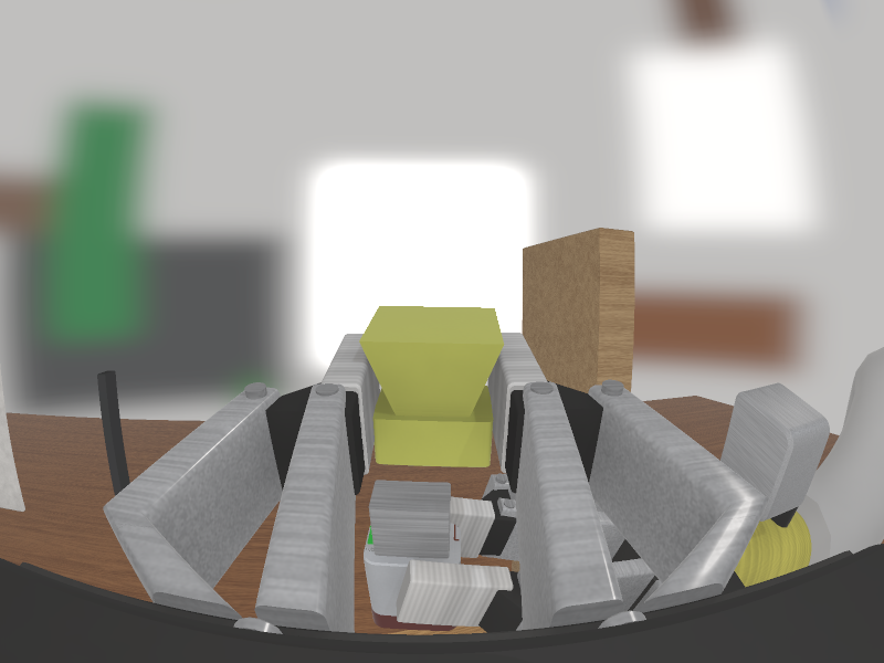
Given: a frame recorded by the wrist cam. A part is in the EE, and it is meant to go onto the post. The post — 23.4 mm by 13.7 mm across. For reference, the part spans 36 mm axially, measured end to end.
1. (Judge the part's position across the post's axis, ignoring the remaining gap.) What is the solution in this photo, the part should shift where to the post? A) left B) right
A
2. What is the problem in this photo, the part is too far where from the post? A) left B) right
B
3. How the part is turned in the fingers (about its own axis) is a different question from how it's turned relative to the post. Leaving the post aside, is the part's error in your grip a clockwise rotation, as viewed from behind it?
Yes
